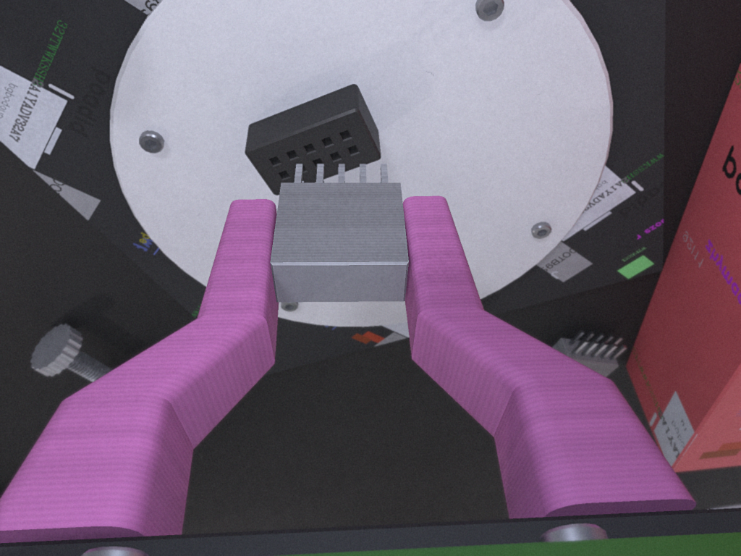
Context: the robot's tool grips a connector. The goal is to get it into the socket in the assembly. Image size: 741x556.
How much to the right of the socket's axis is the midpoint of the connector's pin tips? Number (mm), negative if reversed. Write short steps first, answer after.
Leading end at (341, 175), socket at (313, 156)
Gap along the axis ≈ 8.2 mm
Pushed straight in, it lands at (341, 145)
Its miss has a component of 27.4 px right
Scale that way ≈ 5.58 px/mm
Offset = 27.4 / 5.58 = 4.9 mm
Answer: 4.9
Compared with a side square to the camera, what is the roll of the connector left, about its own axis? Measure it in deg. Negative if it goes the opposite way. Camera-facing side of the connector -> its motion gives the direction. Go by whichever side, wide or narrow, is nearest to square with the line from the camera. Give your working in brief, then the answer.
Across its leading end, its midline runs from (297, 175) to (386, 175)
Square to the camera, that would run from (297, 174) to (386, 176)
So it's rolled about 2° left
Answer: 2
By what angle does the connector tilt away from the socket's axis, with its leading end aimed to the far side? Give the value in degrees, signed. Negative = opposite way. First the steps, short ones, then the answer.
If it were straight, the connector would be seen about 39° from end-on
It's seen about 36° from end-on
Its back end leans 39 - 36 = 3° to the near side, so its leading end points to the far side
Answer: 3
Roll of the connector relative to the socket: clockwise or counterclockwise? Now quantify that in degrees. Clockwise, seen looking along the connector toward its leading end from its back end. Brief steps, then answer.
Across its leading end, its midline runs from (297, 175) to (386, 175)
Matched to the socket, that would run from (301, 189) to (383, 160)
So it's rolled about 23° clockwise
Answer: clockwise, 23°
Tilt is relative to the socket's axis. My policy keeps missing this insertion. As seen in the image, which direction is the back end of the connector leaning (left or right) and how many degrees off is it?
Left, 2 degrees
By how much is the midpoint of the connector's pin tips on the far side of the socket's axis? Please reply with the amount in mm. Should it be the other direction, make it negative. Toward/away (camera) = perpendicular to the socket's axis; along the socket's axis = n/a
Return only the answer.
-2.4
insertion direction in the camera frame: [-0.05, -0.76, 0.65]
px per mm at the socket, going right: 5.5
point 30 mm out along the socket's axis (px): (311, 283)
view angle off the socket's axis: 37°
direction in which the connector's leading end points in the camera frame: [-0.03, -0.72, 0.69]
